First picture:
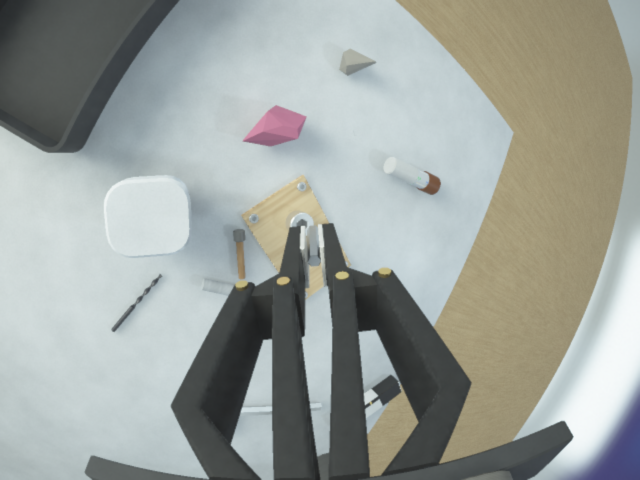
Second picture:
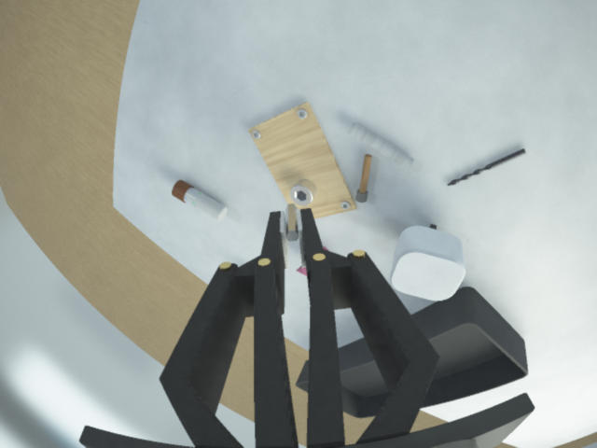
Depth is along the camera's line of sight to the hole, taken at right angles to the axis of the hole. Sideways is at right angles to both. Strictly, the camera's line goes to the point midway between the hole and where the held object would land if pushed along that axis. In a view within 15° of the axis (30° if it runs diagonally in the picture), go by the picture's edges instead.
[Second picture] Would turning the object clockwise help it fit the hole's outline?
No.
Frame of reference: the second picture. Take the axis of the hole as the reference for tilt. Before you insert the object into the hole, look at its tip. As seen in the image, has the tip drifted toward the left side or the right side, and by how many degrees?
The left side, 14 degrees
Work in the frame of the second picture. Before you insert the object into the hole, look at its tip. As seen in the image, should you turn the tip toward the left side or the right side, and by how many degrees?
The right side, 14 degrees
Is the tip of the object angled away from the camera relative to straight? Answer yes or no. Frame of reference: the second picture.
yes
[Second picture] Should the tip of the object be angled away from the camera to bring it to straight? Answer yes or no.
no
